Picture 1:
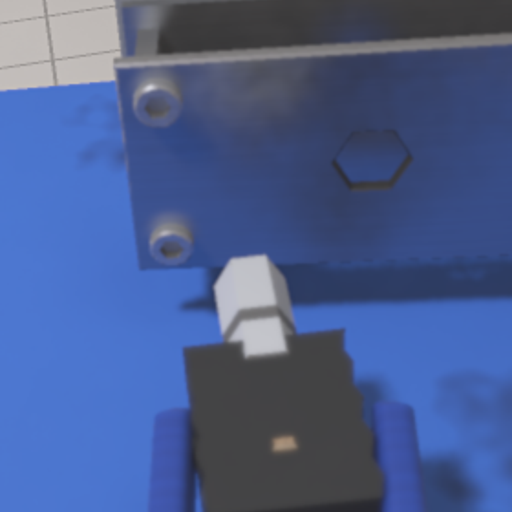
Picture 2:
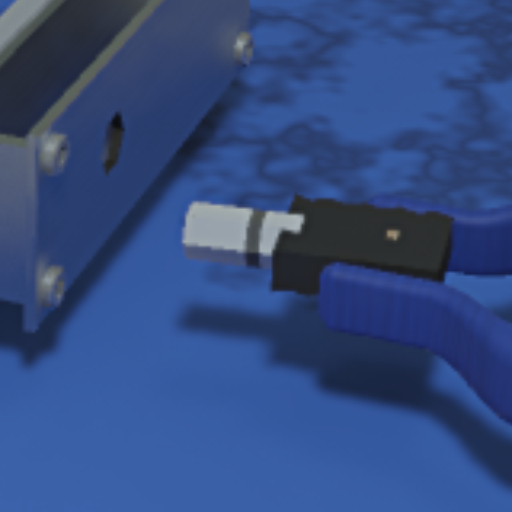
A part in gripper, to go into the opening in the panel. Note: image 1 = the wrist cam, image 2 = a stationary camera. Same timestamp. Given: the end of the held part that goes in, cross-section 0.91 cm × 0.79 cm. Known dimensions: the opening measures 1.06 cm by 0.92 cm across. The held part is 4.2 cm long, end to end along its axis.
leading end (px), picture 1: (249,280)
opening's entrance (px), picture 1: (372,161)
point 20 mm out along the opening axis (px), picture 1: (383,251)
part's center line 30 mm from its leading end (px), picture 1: (280,445)
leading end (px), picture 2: (188,230)
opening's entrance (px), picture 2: (112,142)
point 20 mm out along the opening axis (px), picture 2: (224,163)
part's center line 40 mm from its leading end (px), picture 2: (432,260)
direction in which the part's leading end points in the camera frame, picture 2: [-0.98, -0.08, 0.19]
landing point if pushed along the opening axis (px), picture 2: (75,208)
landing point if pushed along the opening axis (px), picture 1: (248,190)
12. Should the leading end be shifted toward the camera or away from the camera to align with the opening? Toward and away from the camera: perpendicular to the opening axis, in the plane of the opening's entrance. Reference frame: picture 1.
toward
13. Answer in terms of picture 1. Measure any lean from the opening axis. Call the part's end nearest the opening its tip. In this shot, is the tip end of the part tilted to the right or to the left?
It's tilted to the left.
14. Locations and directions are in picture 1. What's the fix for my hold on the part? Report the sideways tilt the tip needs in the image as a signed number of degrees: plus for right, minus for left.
7°
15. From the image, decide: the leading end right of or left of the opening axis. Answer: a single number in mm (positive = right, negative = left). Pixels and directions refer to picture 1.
-17.3
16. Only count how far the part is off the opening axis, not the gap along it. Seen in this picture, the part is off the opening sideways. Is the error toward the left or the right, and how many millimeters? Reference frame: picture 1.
Toward the left, 17.3 mm
